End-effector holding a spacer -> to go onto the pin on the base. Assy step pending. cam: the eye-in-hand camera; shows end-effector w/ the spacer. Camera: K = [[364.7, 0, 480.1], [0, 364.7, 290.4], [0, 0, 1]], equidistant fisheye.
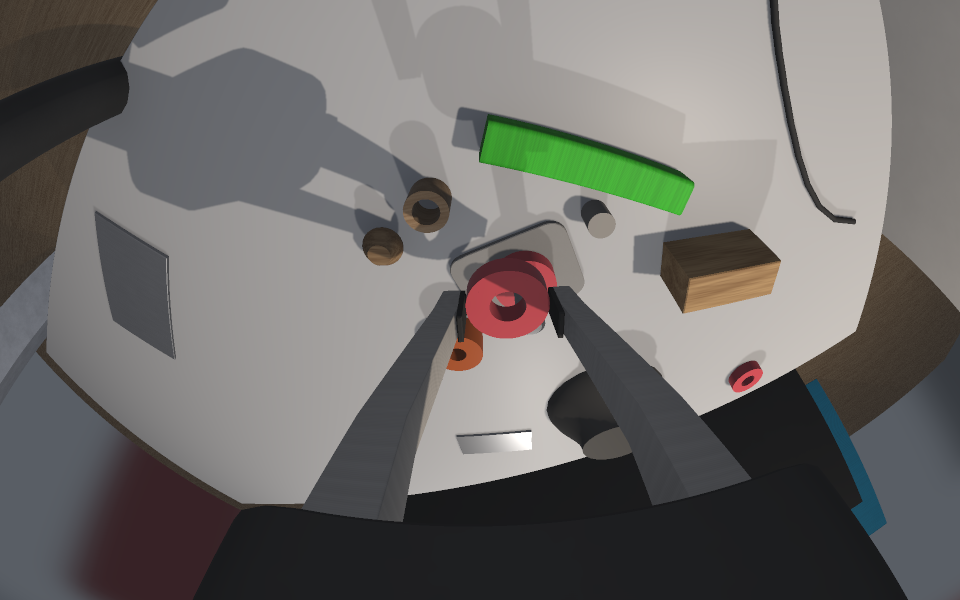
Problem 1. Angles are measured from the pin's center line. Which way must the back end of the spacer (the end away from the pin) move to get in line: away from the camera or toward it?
Away from the camera
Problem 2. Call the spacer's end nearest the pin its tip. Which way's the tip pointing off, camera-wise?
Away from the camera.
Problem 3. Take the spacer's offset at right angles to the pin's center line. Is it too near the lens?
Yes
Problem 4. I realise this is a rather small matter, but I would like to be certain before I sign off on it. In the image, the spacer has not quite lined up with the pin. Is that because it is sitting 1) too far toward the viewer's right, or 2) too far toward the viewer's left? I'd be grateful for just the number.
2
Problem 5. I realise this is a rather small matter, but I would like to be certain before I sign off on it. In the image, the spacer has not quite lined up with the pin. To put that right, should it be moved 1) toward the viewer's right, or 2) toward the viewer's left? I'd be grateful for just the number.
1
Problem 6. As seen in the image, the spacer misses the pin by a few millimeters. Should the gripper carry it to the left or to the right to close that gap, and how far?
To the right, 9.8 mm
